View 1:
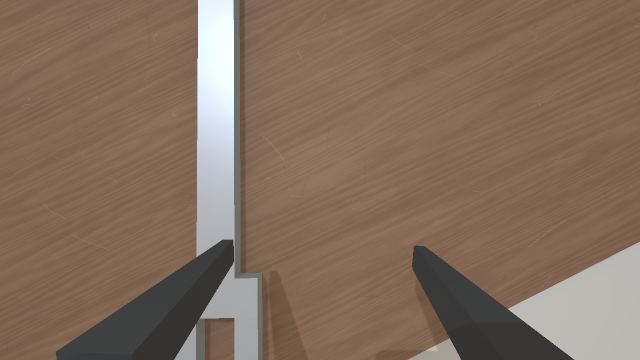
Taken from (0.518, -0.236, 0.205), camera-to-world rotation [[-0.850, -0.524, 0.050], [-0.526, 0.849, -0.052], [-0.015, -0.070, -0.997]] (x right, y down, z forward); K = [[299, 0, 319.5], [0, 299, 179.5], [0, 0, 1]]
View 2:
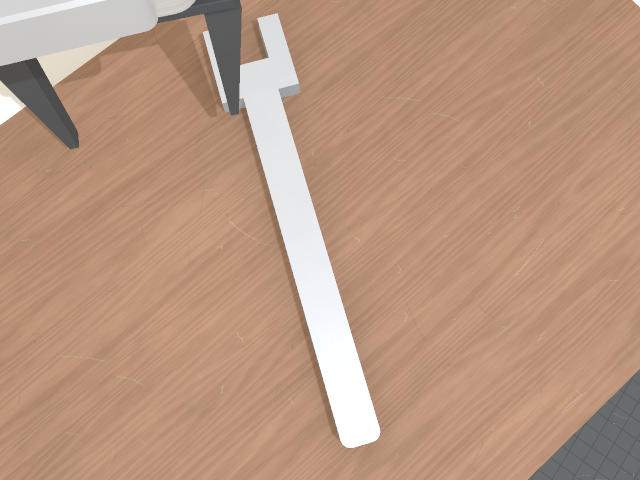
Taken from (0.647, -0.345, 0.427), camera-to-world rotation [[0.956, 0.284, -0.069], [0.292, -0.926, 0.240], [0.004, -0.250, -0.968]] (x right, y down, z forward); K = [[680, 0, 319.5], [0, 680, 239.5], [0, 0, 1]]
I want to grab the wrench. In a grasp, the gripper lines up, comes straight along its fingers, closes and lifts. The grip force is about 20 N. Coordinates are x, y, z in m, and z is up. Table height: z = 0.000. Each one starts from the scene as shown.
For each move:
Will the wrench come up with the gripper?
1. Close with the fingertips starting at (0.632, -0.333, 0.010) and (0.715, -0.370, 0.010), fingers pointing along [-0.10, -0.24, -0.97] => No
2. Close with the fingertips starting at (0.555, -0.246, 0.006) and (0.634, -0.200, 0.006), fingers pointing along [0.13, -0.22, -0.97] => Yes
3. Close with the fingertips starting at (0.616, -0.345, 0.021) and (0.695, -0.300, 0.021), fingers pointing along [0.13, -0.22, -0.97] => No
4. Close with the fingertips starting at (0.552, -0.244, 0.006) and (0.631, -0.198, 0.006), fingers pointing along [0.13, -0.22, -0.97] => Yes
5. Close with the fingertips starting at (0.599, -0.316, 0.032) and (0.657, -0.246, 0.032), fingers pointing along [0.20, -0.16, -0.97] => No
